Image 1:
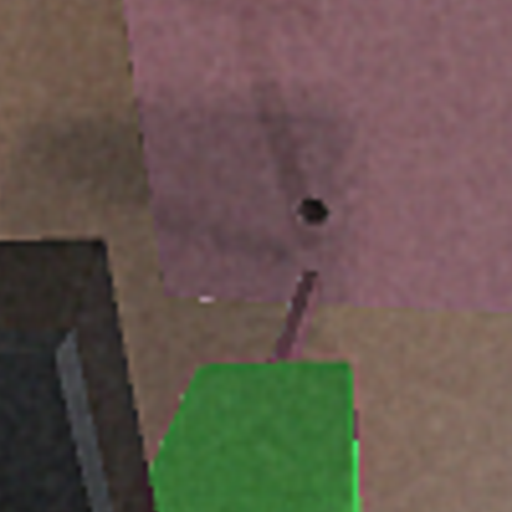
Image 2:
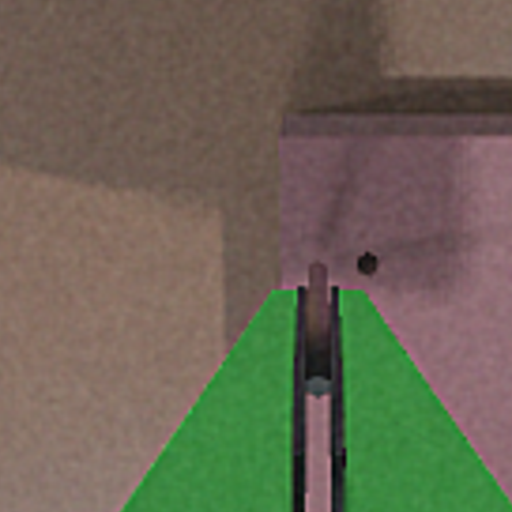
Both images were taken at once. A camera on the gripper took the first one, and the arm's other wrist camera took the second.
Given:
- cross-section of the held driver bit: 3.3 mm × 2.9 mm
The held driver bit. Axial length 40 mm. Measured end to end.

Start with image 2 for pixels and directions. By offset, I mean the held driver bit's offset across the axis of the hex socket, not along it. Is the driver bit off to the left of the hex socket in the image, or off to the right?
It's off to the left.
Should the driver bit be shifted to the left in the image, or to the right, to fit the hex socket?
It should be shifted to the right.
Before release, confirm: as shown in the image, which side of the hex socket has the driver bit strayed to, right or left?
Left
